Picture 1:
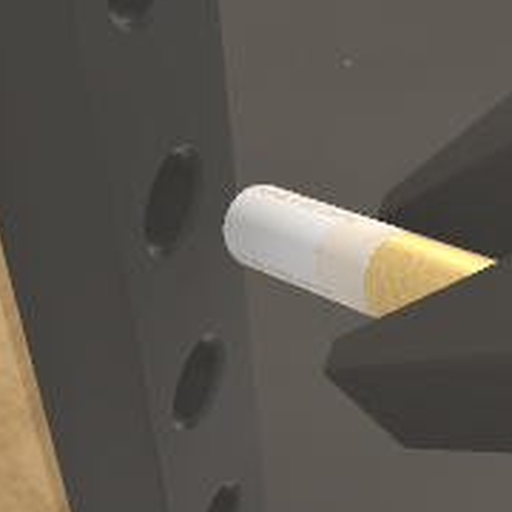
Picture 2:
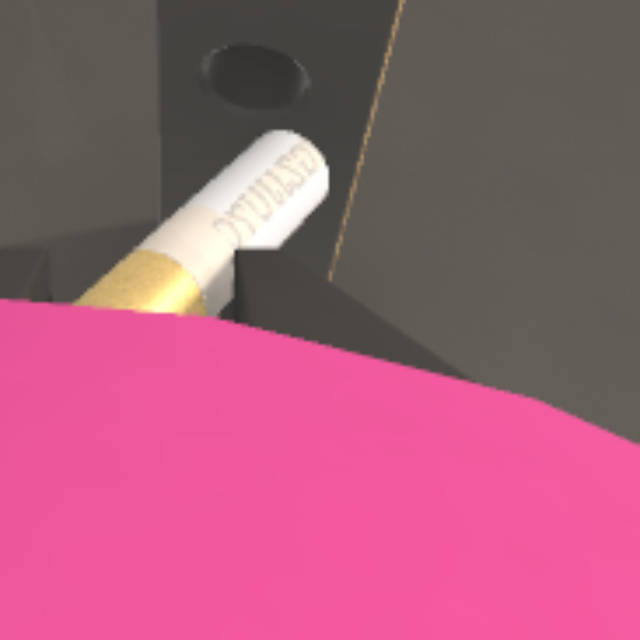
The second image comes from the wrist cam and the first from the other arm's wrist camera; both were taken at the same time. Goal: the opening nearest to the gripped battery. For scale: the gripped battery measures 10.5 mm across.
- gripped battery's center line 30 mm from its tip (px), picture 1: (412, 281)
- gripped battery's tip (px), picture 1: (257, 224)
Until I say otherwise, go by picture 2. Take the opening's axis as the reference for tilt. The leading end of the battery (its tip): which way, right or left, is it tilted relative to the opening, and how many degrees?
Right, 24°
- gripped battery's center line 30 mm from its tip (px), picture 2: (149, 307)
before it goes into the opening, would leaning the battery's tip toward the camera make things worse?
no
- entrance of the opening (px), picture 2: (253, 83)
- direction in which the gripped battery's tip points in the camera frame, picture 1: [-0.72, -0.27, 0.65]
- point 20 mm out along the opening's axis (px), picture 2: (227, 224)
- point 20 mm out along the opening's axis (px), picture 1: (326, 247)
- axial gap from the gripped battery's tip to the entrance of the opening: 7.5 mm
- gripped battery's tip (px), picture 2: (291, 168)
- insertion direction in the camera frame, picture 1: [-0.95, -0.28, 0.16]
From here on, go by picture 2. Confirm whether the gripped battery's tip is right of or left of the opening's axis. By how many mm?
right, 6.2 mm
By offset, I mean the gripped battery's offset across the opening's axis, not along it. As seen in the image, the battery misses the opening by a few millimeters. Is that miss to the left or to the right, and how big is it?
To the right, 6.2 mm
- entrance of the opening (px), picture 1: (175, 202)
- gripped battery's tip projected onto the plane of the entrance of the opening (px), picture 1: (203, 208)
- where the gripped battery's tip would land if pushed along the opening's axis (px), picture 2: (298, 118)
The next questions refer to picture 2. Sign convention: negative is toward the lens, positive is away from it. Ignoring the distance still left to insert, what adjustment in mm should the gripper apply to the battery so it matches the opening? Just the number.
-5.6
